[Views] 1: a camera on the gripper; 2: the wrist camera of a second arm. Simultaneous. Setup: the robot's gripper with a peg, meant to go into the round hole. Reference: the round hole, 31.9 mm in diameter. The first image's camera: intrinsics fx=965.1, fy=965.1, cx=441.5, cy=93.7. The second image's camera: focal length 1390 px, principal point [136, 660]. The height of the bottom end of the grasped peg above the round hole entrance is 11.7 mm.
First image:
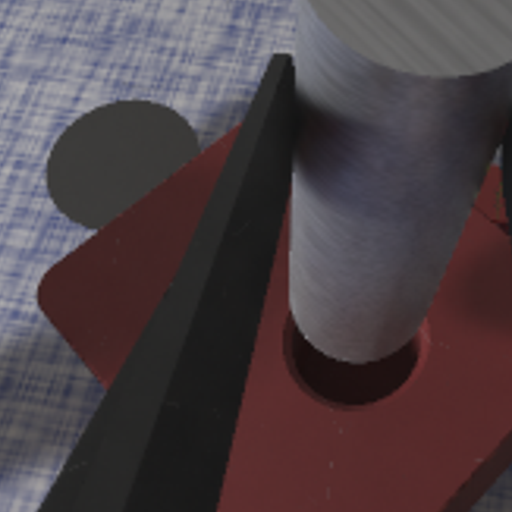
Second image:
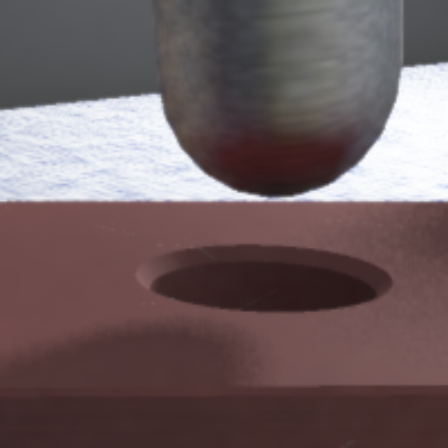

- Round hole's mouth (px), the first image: [356, 337]
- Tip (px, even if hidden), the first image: [355, 310]
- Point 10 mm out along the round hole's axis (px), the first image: [355, 322]
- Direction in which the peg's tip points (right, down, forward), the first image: [-0.14, 0.50, 0.85]
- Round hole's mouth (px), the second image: [263, 275]
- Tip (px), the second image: [282, 192]
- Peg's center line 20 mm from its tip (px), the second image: [277, 31]
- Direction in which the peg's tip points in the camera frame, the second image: [0.09, 0.84, 0.53]
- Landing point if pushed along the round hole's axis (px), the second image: [277, 279]
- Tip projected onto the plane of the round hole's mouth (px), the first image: [356, 327]

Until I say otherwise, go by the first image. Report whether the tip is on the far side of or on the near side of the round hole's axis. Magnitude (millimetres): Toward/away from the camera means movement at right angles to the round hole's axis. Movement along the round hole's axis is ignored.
Far side, 2.4 mm

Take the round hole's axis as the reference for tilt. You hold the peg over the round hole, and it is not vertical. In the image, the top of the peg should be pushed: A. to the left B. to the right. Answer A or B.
A

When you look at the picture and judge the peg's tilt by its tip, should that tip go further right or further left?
The tip should go further right.

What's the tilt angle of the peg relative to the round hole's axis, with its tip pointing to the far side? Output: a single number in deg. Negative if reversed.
4

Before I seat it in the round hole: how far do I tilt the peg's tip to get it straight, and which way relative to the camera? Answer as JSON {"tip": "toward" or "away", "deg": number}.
{"tip": "toward", "deg": 4}

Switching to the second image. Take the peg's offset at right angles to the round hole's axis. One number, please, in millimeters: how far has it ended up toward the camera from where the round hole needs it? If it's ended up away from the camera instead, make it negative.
+1.4 mm

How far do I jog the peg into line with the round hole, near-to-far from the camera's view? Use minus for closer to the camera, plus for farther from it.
+1.4 mm
